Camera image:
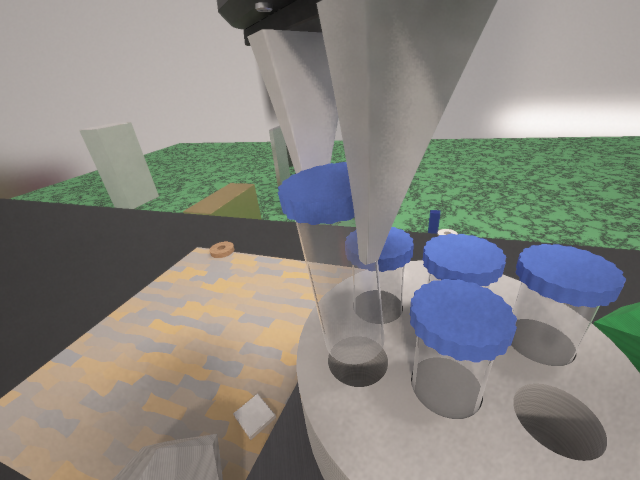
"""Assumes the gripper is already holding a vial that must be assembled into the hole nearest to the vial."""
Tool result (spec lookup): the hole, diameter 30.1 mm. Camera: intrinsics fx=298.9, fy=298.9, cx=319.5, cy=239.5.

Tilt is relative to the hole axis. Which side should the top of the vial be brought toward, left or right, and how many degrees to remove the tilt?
Right, 5°

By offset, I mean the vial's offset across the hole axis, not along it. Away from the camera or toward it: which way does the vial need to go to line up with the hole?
toward

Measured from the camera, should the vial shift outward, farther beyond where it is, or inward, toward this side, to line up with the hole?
Inward

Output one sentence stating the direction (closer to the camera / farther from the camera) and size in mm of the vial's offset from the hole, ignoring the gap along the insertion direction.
The vial is 2.1 mm farther from the camera.

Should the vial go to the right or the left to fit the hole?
It should go to the right.

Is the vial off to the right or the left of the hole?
It's off to the left.

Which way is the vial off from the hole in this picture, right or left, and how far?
Left, 1.1 mm

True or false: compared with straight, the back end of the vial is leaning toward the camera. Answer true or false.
true

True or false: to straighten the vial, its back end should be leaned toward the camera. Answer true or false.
false
